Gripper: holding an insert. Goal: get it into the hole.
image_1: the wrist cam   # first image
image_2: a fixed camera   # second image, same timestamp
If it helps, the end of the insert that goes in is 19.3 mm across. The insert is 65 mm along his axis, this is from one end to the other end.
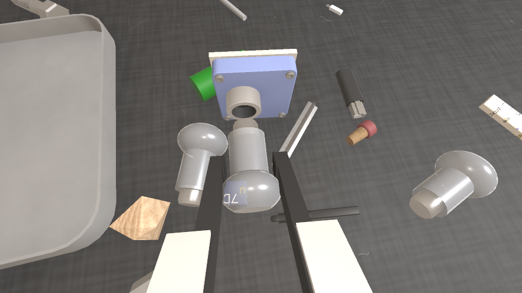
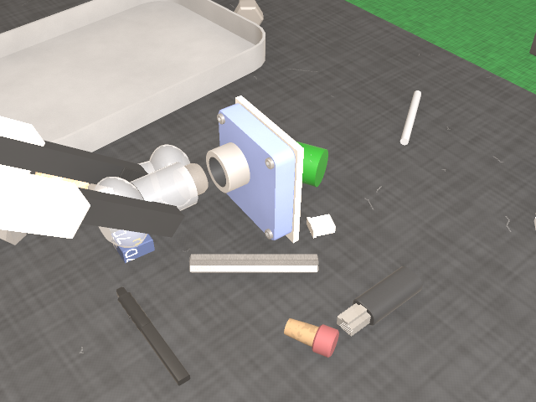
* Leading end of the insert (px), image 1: (245, 123)
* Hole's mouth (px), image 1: (244, 111)
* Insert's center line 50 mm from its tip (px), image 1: (250, 187)
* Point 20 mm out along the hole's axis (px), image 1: (245, 134)
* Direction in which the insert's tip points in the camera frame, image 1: [-0.10, -0.92, 0.38]
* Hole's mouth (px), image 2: (217, 172)
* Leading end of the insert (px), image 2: (200, 176)
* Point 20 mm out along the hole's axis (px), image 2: (189, 184)
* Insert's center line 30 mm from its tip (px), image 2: (156, 196)
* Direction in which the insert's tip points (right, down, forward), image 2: [0.81, -0.40, 0.44]
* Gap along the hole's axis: 11.9 mm
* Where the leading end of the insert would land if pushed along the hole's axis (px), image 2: (217, 169)
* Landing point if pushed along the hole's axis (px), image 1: (244, 110)
